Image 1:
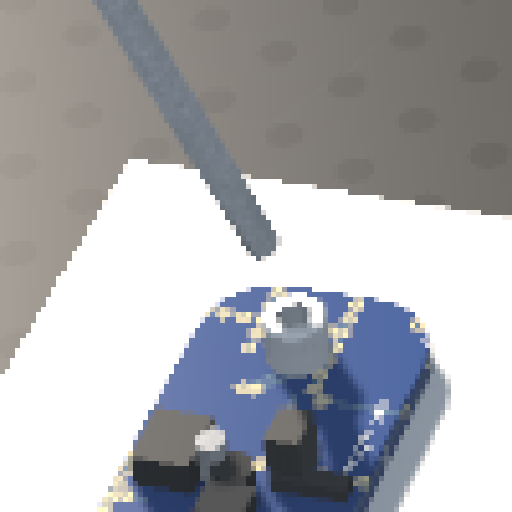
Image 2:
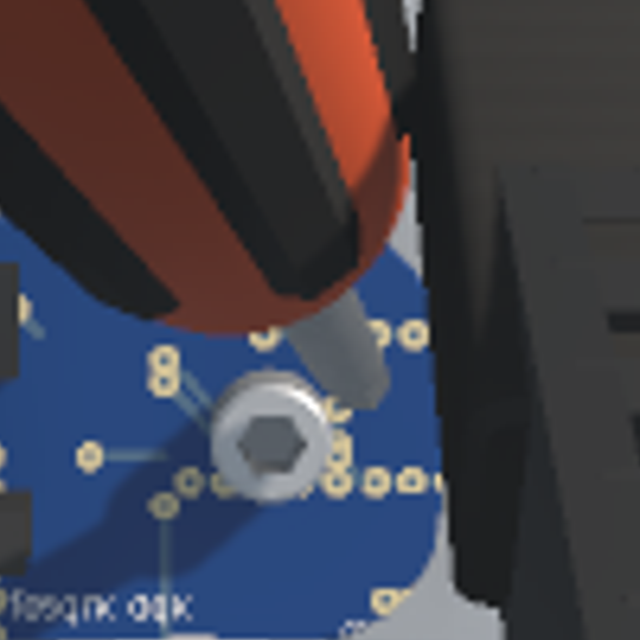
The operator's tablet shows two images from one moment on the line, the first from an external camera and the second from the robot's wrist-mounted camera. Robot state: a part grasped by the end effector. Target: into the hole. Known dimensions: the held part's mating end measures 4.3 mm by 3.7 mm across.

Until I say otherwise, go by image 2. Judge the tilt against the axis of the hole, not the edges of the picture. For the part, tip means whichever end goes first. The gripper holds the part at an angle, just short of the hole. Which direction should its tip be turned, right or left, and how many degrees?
Left, 7 degrees
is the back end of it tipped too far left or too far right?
left
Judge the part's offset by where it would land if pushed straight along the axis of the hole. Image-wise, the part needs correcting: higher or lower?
Lower
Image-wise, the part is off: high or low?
High
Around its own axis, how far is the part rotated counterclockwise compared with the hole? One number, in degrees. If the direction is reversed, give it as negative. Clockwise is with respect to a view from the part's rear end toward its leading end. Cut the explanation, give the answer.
0
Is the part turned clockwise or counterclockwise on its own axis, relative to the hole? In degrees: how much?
0°
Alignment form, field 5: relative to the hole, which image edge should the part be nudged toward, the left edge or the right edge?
Left edge
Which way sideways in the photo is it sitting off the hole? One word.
right
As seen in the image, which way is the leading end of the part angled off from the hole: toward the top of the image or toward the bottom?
bottom
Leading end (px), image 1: (265, 248)
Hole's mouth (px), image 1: (294, 314)
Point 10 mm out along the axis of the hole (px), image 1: (285, 249)
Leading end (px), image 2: (358, 381)
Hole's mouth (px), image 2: (271, 444)
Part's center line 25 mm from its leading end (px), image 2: (326, 325)
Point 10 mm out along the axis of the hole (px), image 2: (276, 477)
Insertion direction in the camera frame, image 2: [0.00, -0.13, 0.99]
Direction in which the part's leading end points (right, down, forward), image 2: [0.13, 0.16, 0.98]
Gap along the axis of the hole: 4.7 mm
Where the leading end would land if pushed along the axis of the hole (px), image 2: (354, 368)
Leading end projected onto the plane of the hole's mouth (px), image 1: (269, 279)
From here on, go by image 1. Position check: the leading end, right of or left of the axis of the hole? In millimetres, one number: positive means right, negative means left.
-2.2
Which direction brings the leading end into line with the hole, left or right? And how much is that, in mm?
2.2 mm right
